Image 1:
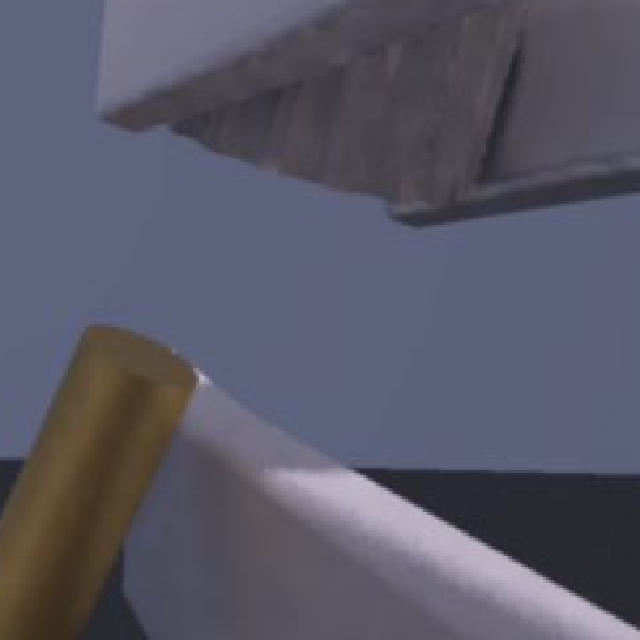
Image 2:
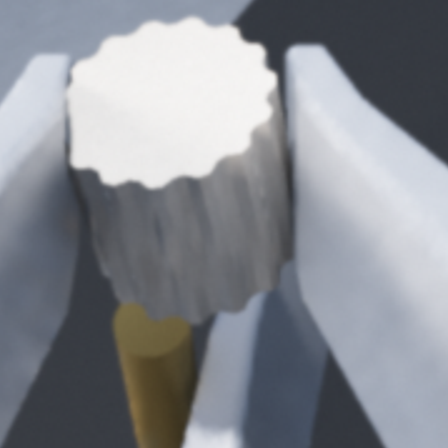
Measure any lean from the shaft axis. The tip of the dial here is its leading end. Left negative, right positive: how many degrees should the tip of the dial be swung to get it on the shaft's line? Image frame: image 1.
-9°
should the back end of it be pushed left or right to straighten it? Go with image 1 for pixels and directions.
right
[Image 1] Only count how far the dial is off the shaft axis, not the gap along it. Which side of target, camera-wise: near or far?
Far.
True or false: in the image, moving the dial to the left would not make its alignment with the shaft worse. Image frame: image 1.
True
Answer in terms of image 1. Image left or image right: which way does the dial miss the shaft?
Image right
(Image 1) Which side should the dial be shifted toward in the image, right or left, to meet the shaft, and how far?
Left, 5 mm
